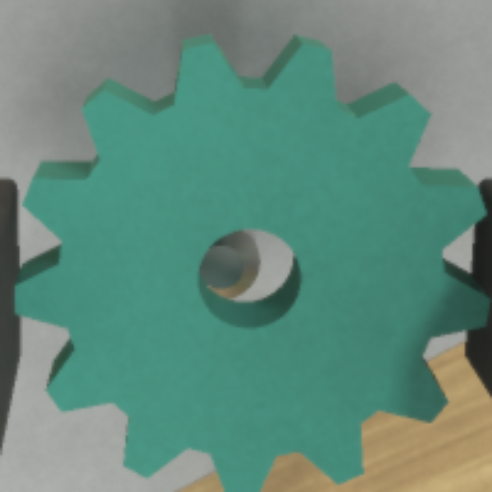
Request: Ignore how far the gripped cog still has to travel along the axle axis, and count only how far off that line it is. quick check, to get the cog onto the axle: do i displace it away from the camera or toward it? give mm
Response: away from the camera, 1.1 mm

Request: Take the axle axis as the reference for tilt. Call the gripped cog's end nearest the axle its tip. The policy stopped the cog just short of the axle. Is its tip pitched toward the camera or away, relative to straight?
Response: Its tip is pitched away from the camera.

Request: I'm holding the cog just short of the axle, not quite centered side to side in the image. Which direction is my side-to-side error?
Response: Rightward.

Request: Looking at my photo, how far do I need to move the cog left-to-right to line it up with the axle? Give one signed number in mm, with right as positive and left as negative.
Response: -2.7 mm
